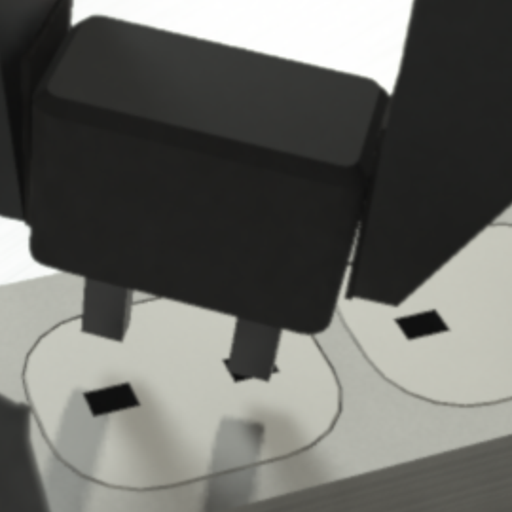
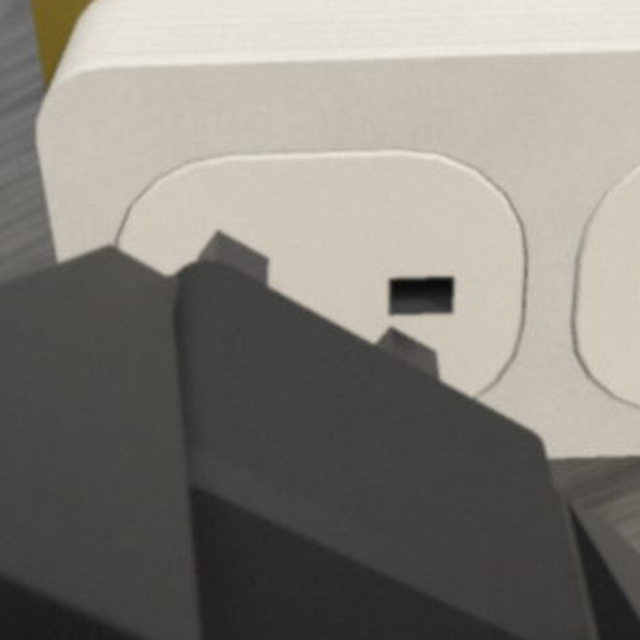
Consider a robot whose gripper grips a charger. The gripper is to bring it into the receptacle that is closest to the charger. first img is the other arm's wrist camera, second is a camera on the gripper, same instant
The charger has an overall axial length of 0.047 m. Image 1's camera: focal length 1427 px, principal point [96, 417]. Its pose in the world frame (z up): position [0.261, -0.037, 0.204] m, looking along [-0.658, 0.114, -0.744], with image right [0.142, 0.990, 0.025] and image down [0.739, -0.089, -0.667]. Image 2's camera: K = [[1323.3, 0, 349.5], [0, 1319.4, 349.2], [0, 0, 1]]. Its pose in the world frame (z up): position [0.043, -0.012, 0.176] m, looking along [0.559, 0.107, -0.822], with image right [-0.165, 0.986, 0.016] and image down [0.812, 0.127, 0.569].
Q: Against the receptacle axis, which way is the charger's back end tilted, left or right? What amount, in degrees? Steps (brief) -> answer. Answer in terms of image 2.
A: Leading end at [320, 302]
30 mm back along its center line: [325, 495]
If it were straight, that would be at [319, 484]
The difference has a component of 5.8 px right
At about 11.23 px/mm, that's 5.8 / 11.23 = 0.5 mm
Its back end leans asin(0.5 / 30) = 1° that way, so its leading end points left
Final answer: right, 1°
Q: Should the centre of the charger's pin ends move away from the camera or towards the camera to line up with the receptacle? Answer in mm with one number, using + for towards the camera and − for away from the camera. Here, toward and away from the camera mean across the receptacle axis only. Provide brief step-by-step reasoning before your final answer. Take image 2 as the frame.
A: Image 2: leading end at [320, 302], receptacle at [322, 299]
Image 1: leading end at [177, 349], receptacle at [182, 382]
Let g be the gap along the axis, d the offset away from image 2's camera, and s the offset to the right in image 2
s ≈ -0.2 mm
In image 2 it looks 0.4 mm out along the axis: 0.54 g + 0.84 d = 0.4
In image 1 it looks 4.7 mm out along the axis: 0.69 g - 0.67 d + 0.29 s = 4.7
Solving: g = 4.5 mm, d = -2.4 mm
Final answer: -2.4
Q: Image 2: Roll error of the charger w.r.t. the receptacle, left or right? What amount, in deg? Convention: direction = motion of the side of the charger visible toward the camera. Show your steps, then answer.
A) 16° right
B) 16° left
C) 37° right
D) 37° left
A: Across its leading end, its midline runs from [207, 240] to [425, 360]
Matched to the receptacle, that would run from [188, 307] to [452, 297]
So it's rolled about 37° right
Final answer: C
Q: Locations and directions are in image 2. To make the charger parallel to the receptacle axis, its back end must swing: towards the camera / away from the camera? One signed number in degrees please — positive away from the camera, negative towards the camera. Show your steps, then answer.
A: Leading end at [320, 302]
30 mm back along its center line: [325, 495]
If it were straight, that would be at [319, 484]
The difference has a component of 11.3 px away from the camera
At about 8.53 px/mm, that's 11.3 / 8.53 = 1.3 mm
Its back end leans asin(1.3 / 30) = 2° that way, so its leading end points towards the camera
Final answer: -2
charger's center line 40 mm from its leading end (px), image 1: [208, 131]
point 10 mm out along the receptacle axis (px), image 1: [187, 333]
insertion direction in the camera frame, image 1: [-0.03, 0.67, 0.74]
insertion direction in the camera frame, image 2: [-0.02, -0.57, 0.82]
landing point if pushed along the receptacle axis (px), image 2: [320, 280]
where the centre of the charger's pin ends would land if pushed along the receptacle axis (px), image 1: [175, 370]
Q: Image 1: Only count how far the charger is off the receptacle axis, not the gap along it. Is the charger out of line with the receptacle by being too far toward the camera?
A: No
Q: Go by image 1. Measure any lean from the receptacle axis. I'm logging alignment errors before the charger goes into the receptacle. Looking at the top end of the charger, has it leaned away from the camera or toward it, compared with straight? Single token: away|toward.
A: toward
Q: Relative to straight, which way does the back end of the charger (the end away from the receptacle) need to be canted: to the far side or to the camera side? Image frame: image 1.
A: Far side
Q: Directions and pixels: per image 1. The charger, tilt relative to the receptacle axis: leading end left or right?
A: left
